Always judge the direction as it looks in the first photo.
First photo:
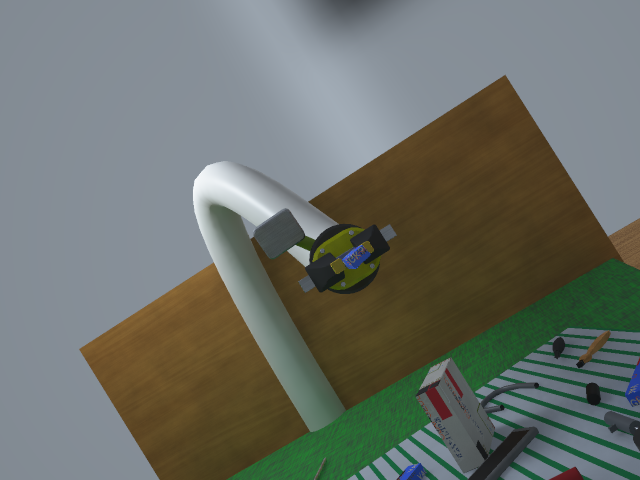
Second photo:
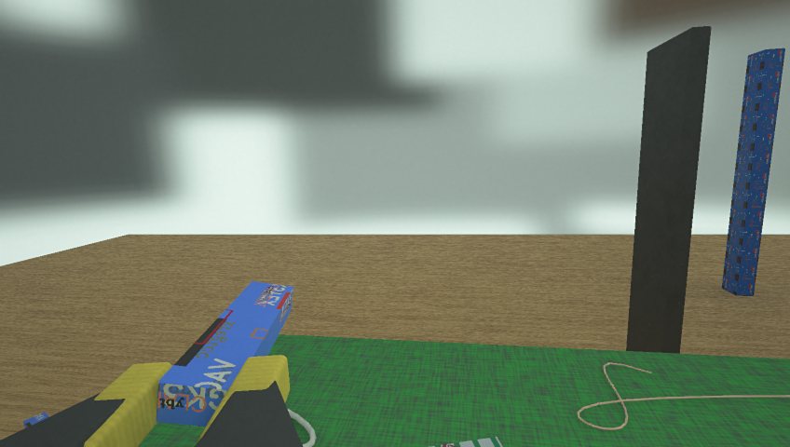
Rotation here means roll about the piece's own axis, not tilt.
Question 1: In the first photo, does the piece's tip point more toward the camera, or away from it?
Toward

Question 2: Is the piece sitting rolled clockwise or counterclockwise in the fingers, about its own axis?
Counterclockwise

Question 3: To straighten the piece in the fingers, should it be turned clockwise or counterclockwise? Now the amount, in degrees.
11 degrees clockwise
